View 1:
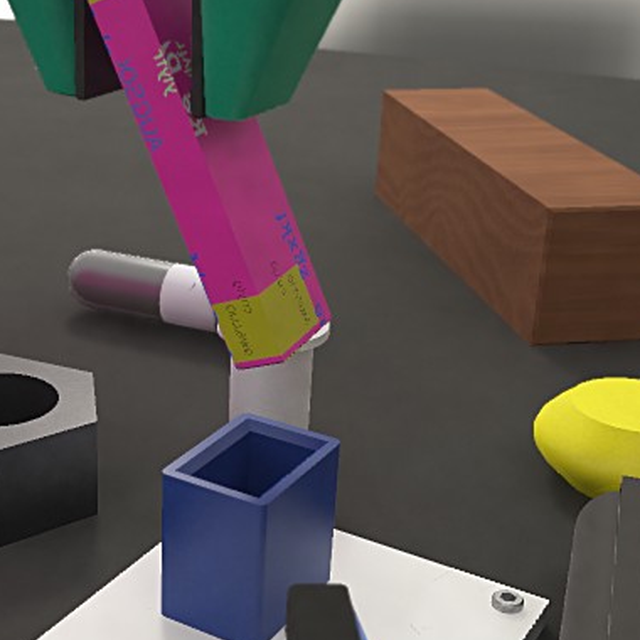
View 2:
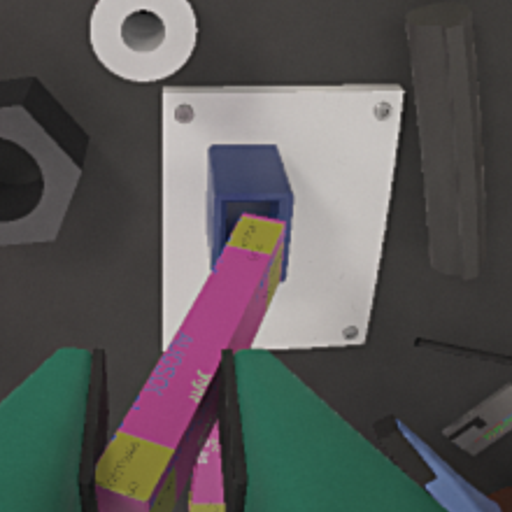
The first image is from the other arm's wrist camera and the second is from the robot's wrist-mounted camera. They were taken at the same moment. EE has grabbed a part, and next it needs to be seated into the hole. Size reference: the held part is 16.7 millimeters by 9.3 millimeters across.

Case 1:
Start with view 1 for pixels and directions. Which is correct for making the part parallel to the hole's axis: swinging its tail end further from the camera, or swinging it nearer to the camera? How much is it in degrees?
6° nearer
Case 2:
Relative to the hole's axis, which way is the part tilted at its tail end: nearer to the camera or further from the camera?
further
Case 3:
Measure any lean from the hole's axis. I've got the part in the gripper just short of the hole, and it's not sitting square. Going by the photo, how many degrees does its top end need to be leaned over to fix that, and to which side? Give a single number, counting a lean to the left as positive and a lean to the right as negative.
-23°
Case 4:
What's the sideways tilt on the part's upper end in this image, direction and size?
Left, 23°
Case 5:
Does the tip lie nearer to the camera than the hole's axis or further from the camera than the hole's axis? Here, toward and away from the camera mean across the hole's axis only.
further
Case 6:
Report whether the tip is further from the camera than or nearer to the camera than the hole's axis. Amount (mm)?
8 mm further
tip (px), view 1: (285, 345)
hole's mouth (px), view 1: (253, 455)
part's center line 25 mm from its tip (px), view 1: (229, 201)
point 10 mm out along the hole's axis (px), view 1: (255, 399)
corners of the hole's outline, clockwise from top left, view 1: (187, 469), (250, 423), (316, 442), (256, 492)
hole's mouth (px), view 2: (251, 240)
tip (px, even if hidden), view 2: (262, 246)
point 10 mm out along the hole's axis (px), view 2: (256, 264)
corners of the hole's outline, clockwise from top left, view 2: (227, 205), (280, 204), (274, 273), (224, 274)
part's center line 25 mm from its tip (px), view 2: (224, 324)
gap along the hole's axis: 16 mm
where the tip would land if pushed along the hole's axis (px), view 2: (254, 208)
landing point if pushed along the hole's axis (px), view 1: (280, 435)
